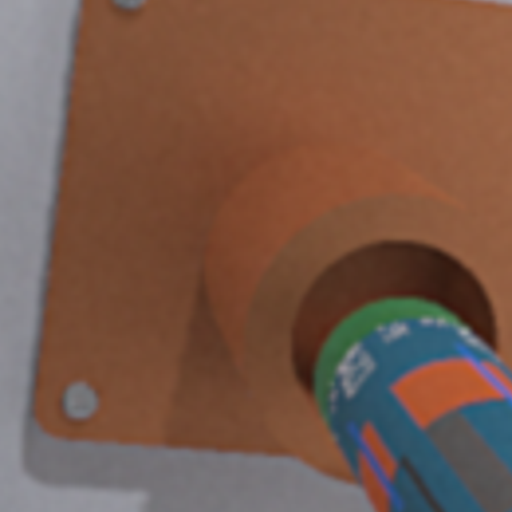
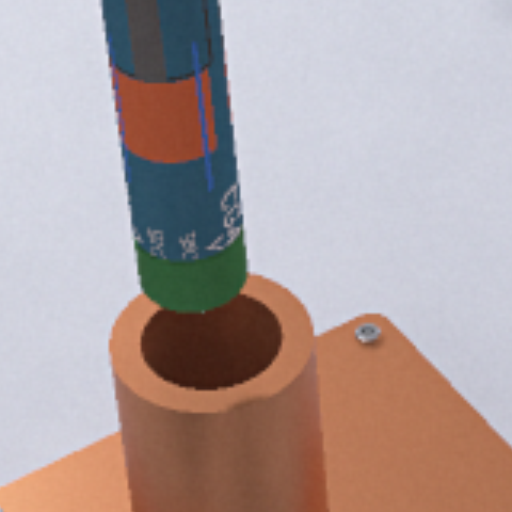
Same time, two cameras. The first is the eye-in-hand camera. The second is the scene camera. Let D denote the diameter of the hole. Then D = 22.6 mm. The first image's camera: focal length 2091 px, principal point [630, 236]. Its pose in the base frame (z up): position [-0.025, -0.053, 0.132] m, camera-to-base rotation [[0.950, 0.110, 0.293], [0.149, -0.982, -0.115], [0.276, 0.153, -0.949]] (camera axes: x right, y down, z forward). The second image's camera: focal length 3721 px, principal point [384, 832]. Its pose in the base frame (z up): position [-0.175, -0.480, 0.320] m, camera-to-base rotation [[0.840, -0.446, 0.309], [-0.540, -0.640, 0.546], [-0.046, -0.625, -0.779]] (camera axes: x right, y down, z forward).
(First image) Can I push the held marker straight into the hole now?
No. Move the held marker 2.4 mm to the right. Then guide it straight in.
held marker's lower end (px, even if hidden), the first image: [397, 379]
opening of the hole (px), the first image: [395, 342]
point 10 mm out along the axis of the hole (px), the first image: [412, 362]
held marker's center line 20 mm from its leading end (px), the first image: [433, 426]
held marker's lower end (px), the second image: [194, 279]
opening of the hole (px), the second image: [211, 339]
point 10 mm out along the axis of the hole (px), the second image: [206, 293]
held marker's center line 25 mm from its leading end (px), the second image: [178, 155]
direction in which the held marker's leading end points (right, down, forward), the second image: [0.05, 0.63, 0.78]
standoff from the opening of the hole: 14.9 mm
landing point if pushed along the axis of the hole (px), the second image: [202, 348]
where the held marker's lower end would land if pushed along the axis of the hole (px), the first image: [374, 349]
